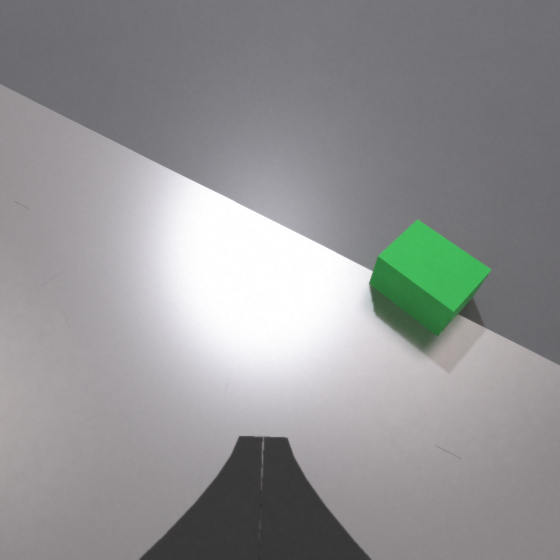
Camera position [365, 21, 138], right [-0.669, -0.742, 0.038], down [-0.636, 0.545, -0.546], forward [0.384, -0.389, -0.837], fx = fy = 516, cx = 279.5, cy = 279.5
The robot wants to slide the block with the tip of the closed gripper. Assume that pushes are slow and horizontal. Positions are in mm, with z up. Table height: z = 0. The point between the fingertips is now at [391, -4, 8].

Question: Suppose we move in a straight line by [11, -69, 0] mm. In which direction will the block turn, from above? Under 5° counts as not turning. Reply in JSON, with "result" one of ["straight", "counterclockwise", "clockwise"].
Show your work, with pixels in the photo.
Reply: The push goes from [263, 444] to [408, 267].
In the photo, it goes mostly up.
The center of mass is at [427, 276].
The push's line passes left of the center of mass.
Pushing up, left of the center of mass, turns it clockwise.
Answer: {"result": "clockwise"}

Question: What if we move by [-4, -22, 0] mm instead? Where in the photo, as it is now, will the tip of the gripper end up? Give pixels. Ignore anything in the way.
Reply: [337, 399]

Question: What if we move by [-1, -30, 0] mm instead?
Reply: [348, 372]
